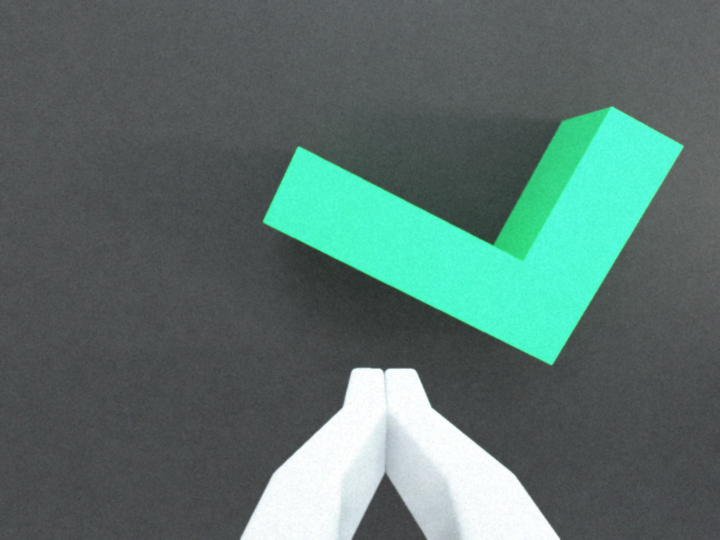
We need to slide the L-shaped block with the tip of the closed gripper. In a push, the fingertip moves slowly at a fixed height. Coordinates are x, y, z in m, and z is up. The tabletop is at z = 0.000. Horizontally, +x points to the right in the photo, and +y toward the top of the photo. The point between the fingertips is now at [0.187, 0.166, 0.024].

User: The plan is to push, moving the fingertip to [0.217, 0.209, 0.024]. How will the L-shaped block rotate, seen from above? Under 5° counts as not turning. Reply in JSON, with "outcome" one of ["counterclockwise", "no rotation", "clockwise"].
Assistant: {"outcome": "counterclockwise"}

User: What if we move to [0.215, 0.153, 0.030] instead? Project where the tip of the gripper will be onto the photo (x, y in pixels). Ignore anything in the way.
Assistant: [480, 453]
